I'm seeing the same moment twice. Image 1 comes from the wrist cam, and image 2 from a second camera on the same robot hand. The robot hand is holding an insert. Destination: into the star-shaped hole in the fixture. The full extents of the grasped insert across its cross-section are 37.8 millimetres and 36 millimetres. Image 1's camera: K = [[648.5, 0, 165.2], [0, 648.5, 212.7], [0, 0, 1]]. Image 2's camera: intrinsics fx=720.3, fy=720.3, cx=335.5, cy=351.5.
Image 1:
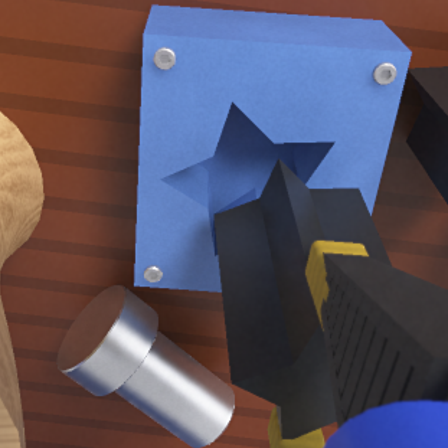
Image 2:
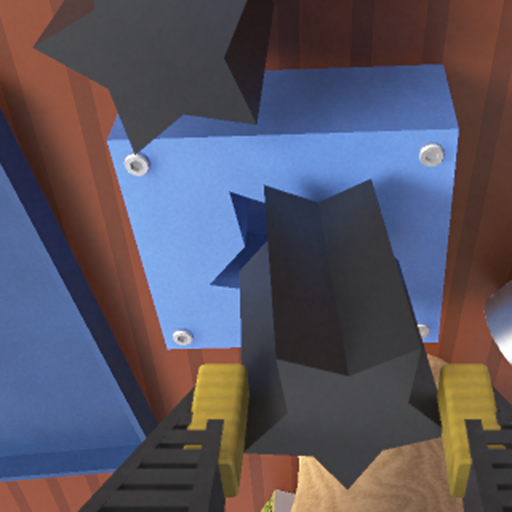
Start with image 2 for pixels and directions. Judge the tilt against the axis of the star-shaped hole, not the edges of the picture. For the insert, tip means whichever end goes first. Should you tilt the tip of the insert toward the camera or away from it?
toward

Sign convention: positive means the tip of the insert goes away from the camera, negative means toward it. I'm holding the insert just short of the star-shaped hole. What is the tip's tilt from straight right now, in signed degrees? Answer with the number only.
4

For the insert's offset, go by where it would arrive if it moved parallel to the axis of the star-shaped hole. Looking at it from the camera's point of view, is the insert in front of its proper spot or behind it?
front

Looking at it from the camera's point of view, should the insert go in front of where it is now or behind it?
behind

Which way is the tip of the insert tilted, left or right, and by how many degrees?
Left, 6 degrees

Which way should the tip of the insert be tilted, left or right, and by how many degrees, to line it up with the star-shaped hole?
Right, 6 degrees

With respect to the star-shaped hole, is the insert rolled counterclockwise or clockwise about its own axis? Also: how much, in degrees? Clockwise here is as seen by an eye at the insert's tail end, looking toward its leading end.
2° clockwise

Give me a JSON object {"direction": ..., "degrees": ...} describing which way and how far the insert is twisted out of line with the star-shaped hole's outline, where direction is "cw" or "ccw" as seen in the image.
{"direction": "cw", "degrees": 2}

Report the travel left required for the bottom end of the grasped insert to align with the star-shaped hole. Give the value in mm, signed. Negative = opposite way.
5

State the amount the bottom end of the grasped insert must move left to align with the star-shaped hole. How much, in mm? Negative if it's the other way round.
5
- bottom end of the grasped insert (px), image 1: [287, 220]
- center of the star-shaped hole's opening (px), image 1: [251, 186]
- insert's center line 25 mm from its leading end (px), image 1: [304, 284]
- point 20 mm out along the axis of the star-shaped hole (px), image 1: [256, 224]
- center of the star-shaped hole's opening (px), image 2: [299, 258]
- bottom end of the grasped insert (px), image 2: [319, 243]
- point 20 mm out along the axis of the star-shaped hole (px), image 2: [296, 313]
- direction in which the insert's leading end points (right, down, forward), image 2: [-0.11, -0.67, 0.73]
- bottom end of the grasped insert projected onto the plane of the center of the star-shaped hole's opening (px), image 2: [319, 225]
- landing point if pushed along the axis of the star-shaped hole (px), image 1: [285, 206]
